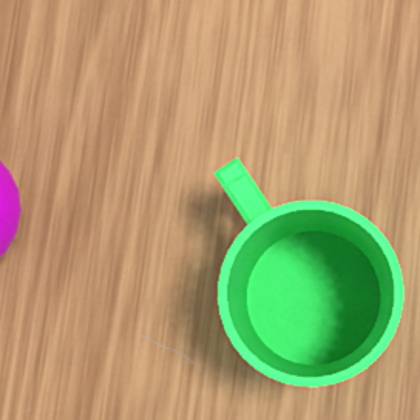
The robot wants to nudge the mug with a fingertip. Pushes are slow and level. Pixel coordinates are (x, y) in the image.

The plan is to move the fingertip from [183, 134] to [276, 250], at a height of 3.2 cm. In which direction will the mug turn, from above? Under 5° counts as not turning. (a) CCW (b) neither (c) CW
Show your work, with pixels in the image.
In the image, it goes mostly down.
The center of mass is at [304, 283].
The push's line passes through the center of mass.
Pushing down, through the center of mass, slides it with almost no turn.
Answer: b
